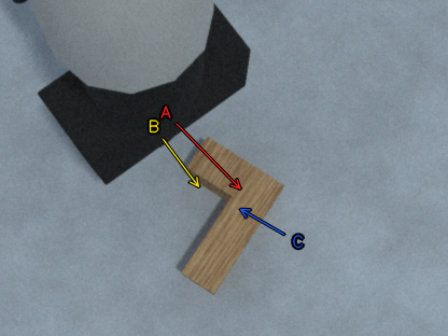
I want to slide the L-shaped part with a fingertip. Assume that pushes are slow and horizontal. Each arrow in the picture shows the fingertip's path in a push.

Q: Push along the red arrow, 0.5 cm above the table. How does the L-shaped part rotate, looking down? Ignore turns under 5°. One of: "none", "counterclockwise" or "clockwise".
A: clockwise
